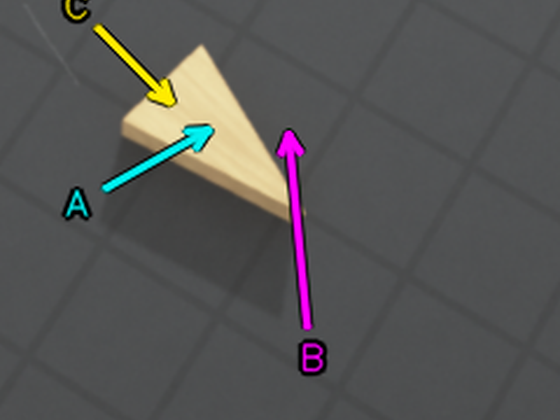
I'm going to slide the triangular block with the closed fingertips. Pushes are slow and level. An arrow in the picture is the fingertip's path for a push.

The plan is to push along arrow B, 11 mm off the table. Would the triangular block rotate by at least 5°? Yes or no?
Yes
